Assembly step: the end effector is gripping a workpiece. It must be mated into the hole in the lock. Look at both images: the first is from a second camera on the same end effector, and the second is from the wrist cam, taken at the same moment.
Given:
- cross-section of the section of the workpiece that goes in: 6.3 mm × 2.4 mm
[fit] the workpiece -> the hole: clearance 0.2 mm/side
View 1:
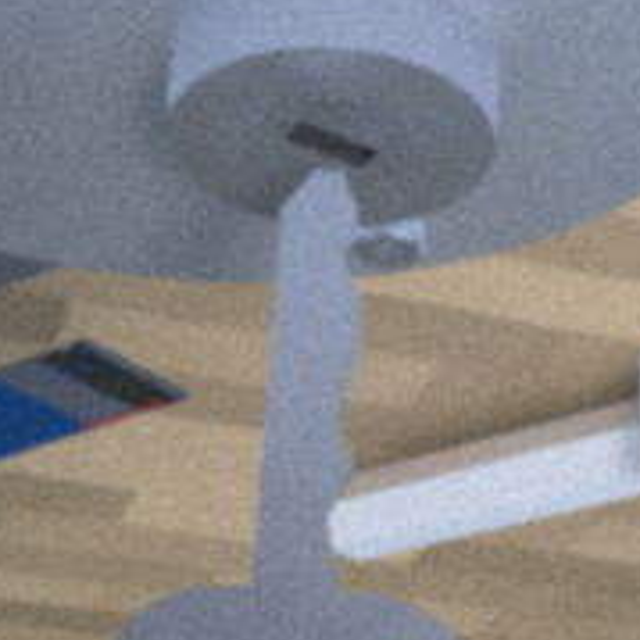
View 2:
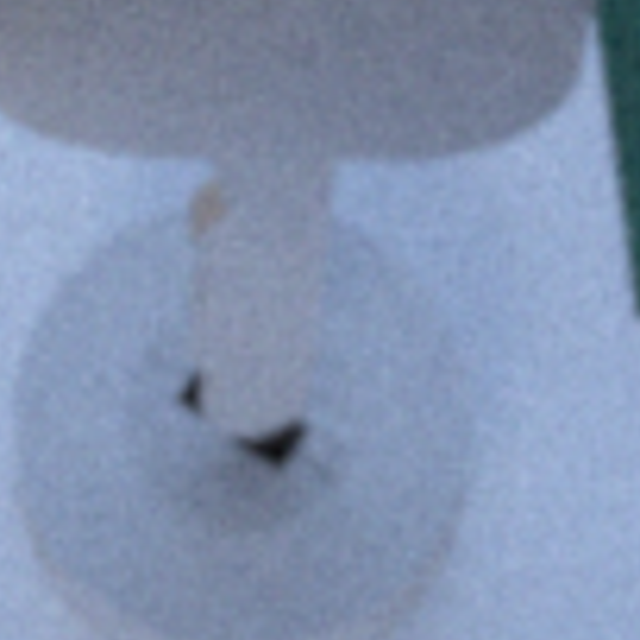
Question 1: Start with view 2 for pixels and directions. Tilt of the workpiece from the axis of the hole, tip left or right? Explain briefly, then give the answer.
Tip at (242, 413)
30 mm back along its center line: (266, 138)
If it were straight, that would be at (247, 161)
The difference has a component of 18.4 px right
At about 22.33 px/mm, that's 18.4 / 22.33 = 0.8 mm
Its tail end leans asin(0.8 / 30) = 2° that way, so its tip points left
Final answer: Left

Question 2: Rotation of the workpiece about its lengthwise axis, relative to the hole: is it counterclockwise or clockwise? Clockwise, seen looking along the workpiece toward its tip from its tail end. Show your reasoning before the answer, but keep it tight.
Across its tip, its midline runs from (223, 413) to (260, 414)
Matched to the hole, that would run from (227, 403) to (257, 424)
So it's rolled about 35° counterclockwise
Final answer: Counterclockwise

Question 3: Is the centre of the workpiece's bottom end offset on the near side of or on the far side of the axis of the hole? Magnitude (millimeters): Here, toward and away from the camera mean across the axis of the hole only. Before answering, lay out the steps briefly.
View 2: tip at (242, 413), hole at (242, 414)
View 1: tip at (329, 179), hole at (331, 144)
Let g be the gap along the axis, d the offset away from view 2's camera, and s the offset to the right in view 2
s ≈ 0.0 mm
In view 2 it looks 0.0 mm out along the axis: 0.36 g + 0.93 d = 0.0
In view 1 it looks 2.4 mm out along the axis: 0.86 g + 0.52 d + 0.02 s = 2.4
Solving: g = 3.6 mm, d = -1.4 mm
Final answer: Near side, 1.4 mm

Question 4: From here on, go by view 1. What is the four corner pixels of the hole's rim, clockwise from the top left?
(281, 137), (302, 120), (380, 151), (359, 167)

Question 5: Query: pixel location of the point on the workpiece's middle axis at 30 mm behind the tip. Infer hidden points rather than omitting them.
(299, 578)

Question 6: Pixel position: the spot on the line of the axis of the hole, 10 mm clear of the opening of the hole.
(325, 269)

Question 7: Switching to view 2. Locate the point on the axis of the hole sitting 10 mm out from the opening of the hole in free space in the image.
(244, 339)

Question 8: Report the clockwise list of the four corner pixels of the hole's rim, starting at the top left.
(205, 357), (310, 429), (280, 473), (174, 400)

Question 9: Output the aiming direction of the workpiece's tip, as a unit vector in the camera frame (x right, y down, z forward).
[-0.05, 0.63, 0.77]

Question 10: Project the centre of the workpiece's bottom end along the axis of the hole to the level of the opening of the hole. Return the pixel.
(241, 439)

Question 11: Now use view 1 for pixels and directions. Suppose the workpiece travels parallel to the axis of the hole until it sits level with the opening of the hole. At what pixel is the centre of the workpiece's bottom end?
(331, 134)
